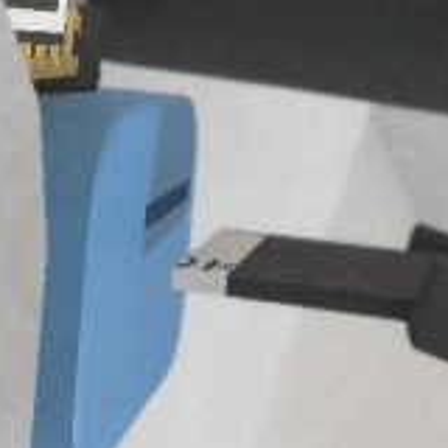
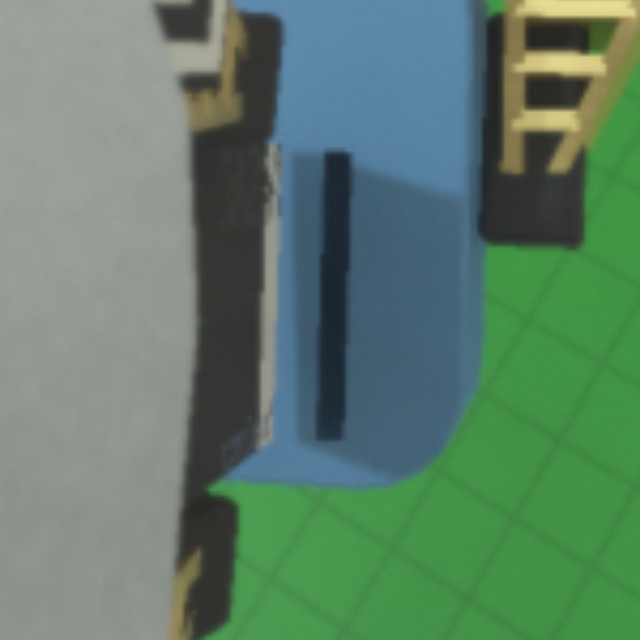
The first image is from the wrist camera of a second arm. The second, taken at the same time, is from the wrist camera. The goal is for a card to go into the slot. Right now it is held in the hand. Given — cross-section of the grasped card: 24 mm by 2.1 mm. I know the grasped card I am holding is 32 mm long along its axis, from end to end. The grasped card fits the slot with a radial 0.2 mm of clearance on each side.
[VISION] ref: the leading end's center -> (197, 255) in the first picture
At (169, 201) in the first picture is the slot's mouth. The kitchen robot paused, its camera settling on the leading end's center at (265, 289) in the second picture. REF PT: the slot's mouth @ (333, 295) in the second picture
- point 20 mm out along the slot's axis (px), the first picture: (357, 223)
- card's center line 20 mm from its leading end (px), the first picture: (389, 280)
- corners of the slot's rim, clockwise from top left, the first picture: (145, 205), (190, 178), (188, 198), (143, 230)
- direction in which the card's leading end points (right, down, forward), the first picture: [-0.96, -0.06, 0.28]
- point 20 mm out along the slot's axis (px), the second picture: (284, 332)
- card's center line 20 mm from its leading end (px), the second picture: (205, 312)
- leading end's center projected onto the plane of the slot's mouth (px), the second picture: (274, 283)
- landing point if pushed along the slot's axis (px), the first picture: (164, 250)
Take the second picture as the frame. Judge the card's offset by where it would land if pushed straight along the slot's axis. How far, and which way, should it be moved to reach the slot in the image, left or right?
5.1 mm right
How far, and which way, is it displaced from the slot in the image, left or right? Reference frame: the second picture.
5.1 mm left
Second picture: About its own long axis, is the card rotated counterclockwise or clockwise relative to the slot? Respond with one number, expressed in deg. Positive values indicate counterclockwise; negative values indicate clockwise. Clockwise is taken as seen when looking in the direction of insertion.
1
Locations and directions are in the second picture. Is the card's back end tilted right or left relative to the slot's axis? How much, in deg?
0°
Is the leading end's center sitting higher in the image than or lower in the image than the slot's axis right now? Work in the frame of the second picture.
higher
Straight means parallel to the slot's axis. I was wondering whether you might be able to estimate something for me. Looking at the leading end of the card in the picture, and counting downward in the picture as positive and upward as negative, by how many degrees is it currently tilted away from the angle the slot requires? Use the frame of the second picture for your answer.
+3°
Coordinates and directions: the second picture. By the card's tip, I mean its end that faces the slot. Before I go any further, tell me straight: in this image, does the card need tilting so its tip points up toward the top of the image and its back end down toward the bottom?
Yes
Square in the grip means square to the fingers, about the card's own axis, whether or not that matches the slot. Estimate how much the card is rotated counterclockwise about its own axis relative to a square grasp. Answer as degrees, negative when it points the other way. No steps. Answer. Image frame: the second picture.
4
